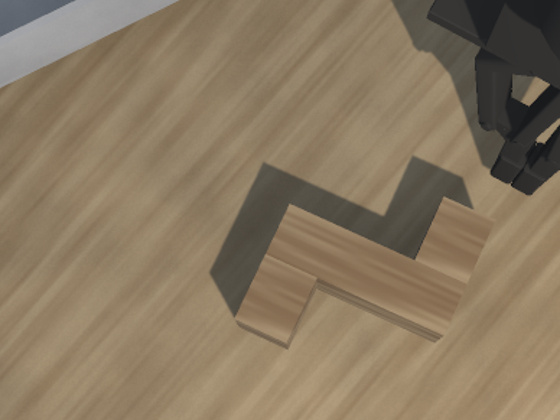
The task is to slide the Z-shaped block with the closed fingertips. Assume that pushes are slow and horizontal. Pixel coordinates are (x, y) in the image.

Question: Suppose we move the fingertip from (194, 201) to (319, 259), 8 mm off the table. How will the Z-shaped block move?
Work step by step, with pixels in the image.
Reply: In the image, it goes mostly right.
The center of mass is at (364, 275).
The push's line passes through the center of mass.
Pushing right, through the center of mass, slides it with almost no turn.
Answer: It slides along with almost no turn.
